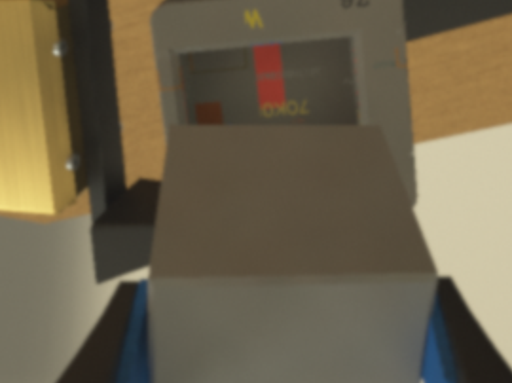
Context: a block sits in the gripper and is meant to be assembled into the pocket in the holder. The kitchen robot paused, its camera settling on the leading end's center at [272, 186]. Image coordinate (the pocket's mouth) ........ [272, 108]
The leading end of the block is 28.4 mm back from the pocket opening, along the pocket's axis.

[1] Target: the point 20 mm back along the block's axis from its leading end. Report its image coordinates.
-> [279, 249]
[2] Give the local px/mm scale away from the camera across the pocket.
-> 3.7
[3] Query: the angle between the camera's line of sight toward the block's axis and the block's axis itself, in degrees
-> 36
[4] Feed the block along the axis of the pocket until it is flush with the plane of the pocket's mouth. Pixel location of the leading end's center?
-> [274, 138]
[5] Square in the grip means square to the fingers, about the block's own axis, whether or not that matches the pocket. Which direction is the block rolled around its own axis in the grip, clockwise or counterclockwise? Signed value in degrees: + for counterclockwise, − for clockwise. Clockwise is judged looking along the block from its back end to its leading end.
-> -4
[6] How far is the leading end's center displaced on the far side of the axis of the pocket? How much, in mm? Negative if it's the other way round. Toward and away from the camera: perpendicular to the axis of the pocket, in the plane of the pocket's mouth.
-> 8.2
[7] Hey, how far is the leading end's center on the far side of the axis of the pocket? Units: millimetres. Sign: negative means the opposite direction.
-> 8.2
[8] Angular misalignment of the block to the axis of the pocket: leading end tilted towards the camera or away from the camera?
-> Towards
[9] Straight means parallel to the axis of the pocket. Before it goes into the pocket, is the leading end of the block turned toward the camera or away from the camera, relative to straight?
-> toward
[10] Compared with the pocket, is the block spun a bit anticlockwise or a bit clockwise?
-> clockwise
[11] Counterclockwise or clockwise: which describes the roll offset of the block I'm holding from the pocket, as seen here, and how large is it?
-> Clockwise, 8°.
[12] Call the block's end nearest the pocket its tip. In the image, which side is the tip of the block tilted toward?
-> Left
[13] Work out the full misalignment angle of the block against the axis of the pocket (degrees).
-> 12
